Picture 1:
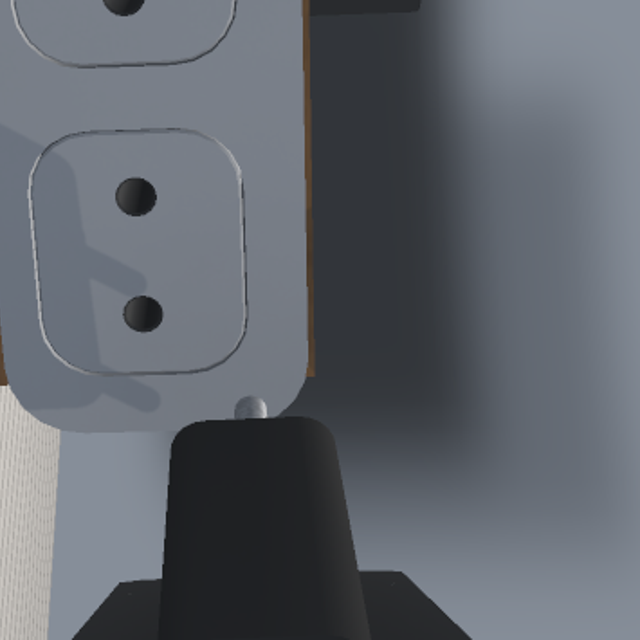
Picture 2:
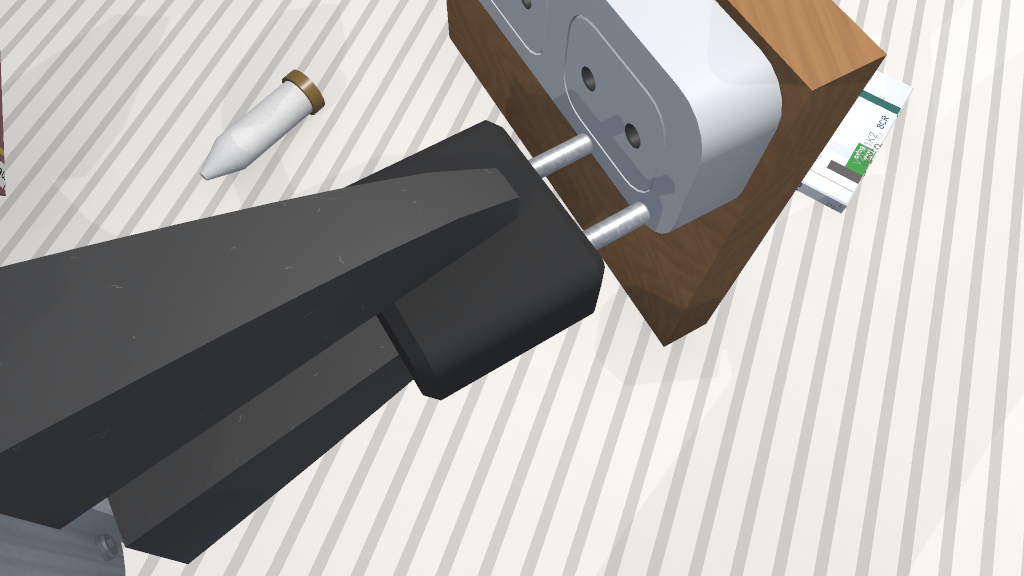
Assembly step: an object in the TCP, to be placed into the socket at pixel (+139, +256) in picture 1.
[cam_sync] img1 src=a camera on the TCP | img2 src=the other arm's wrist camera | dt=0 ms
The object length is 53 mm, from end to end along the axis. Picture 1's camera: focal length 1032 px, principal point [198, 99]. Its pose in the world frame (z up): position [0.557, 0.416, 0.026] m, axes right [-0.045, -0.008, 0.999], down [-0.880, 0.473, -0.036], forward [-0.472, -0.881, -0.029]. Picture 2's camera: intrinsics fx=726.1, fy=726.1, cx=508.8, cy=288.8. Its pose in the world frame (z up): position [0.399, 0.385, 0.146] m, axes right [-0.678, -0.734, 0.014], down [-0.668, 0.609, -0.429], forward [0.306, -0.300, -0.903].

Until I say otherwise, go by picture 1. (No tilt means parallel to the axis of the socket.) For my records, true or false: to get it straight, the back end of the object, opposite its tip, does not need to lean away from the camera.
True
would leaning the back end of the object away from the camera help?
no
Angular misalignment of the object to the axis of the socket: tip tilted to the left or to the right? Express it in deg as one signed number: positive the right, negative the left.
0
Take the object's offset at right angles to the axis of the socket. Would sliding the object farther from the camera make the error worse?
Yes
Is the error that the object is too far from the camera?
Yes
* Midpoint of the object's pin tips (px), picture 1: [253, 466]
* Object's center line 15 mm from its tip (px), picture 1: [258, 541]
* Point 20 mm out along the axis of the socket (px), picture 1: [128, 317]
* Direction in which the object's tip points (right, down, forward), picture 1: [0.02, -0.29, 0.96]
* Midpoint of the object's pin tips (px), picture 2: [615, 175]
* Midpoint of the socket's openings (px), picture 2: [610, 106]
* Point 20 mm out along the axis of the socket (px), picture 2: [535, 140]
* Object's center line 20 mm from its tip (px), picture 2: [529, 221]
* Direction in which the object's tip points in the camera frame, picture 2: [0.85, -0.47, 0.24]
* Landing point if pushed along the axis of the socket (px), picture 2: [687, 141]
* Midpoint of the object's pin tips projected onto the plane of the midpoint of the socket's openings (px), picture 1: [250, 400]
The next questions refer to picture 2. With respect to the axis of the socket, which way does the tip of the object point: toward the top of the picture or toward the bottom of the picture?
Up
